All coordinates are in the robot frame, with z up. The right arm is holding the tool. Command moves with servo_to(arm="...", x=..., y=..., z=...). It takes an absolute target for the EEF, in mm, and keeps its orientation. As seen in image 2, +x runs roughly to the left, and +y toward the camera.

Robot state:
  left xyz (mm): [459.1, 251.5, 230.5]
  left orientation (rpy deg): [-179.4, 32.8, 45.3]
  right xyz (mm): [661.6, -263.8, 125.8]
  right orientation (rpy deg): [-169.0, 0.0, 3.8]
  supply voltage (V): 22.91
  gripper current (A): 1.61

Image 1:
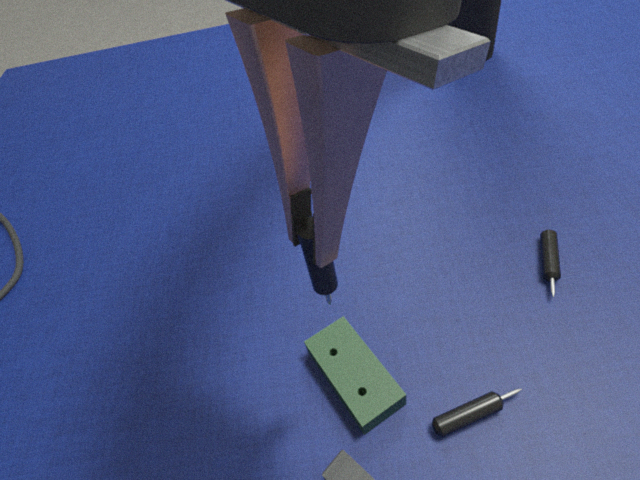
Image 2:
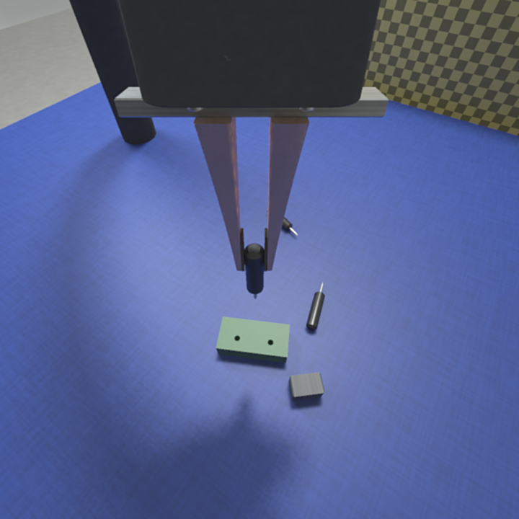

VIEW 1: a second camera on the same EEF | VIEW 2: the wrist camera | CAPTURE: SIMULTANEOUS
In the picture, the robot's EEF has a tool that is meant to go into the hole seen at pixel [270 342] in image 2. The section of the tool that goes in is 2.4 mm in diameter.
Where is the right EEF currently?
[661.6, -263.8, 125.8]
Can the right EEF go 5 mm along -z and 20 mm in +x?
servo_to(arm="right", x=681.6, y=-263.8, z=120.8)
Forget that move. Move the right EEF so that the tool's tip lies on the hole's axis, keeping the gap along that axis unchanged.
servo_to(arm="right", x=649.9, y=-264.2, z=125.8)
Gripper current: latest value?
1.61 A
